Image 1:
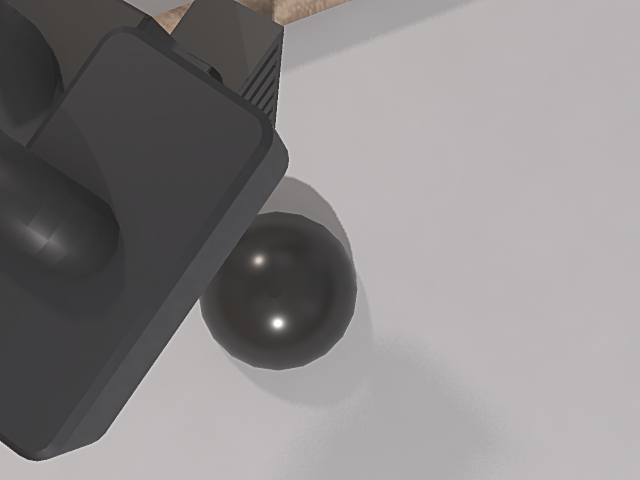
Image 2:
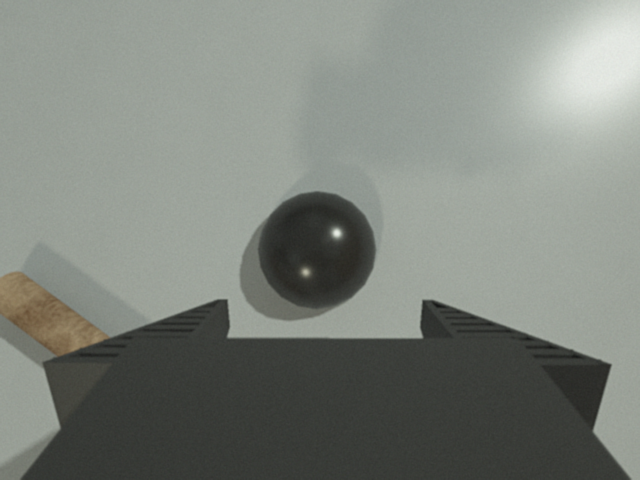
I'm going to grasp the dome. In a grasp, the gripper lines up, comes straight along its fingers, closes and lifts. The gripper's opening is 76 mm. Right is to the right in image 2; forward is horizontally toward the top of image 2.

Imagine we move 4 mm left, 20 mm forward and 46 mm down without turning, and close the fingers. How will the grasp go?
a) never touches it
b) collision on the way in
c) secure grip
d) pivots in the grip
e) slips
e

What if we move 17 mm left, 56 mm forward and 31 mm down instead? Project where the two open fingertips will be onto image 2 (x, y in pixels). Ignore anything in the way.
[211, 190] and [366, 190]

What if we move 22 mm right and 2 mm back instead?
[283, 318] and [476, 319]
